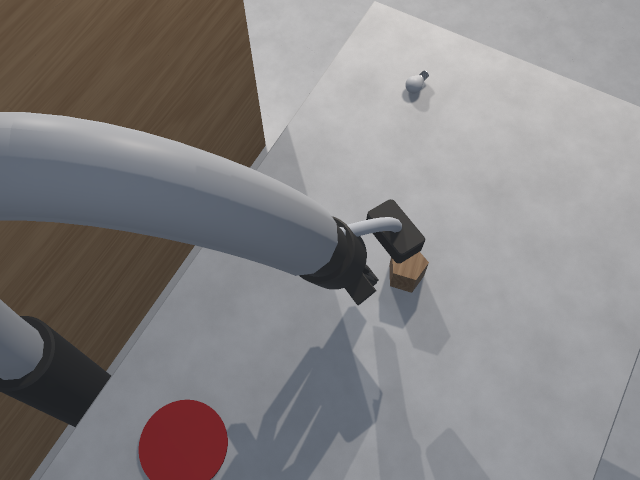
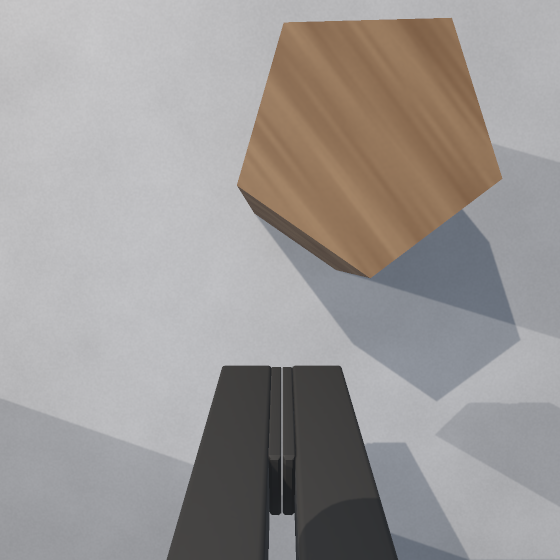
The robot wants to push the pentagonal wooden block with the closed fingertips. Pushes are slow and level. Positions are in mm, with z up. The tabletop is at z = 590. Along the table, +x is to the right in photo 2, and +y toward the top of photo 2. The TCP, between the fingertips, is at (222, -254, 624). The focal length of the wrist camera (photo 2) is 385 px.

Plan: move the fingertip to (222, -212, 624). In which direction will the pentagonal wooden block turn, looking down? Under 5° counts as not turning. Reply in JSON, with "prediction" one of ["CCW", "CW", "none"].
{"prediction": "CW"}

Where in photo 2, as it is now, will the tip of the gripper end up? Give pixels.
(281, 180)

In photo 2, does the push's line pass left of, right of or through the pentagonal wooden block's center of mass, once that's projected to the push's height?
Left of it
